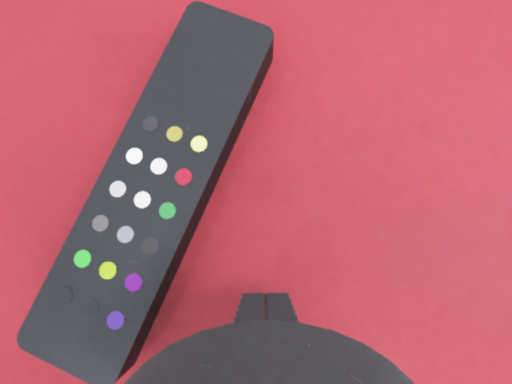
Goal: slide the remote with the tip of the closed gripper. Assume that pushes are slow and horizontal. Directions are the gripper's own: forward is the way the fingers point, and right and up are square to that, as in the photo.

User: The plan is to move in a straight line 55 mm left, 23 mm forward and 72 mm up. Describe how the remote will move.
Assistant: It slides along with almost no turn.
